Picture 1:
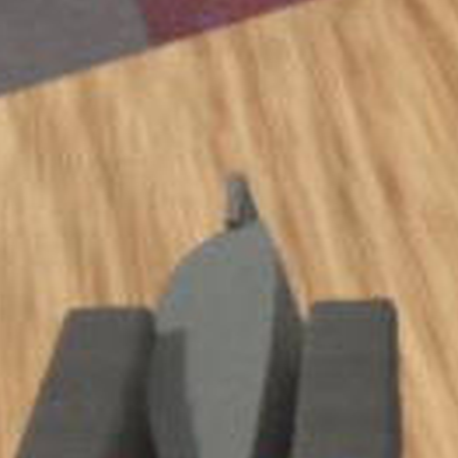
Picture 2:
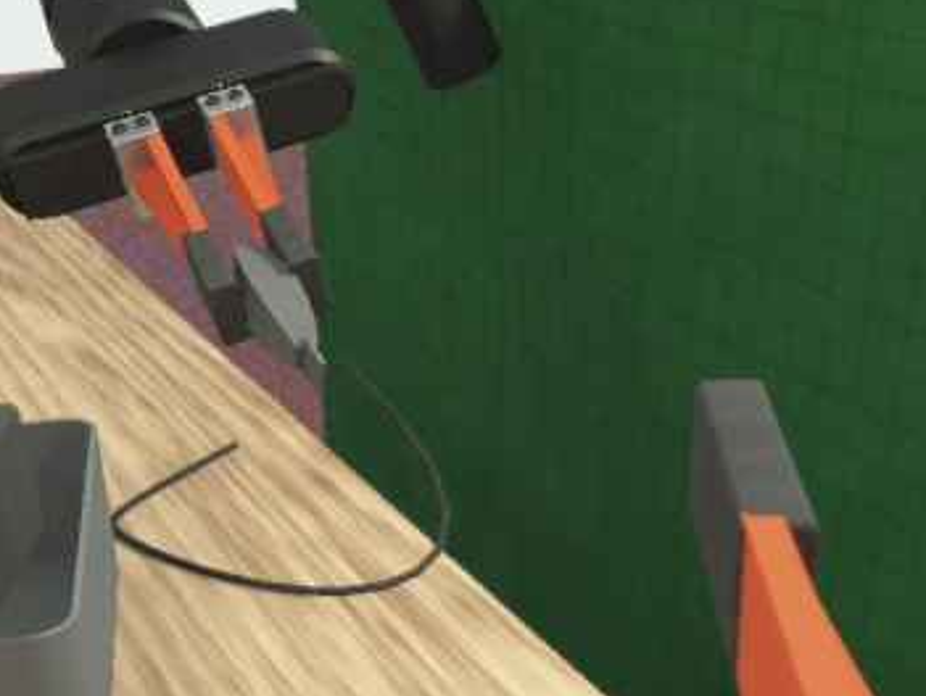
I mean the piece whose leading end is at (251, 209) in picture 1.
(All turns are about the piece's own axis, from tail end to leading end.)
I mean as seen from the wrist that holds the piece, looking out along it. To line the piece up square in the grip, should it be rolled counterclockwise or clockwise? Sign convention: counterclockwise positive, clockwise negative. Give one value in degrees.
-15.2
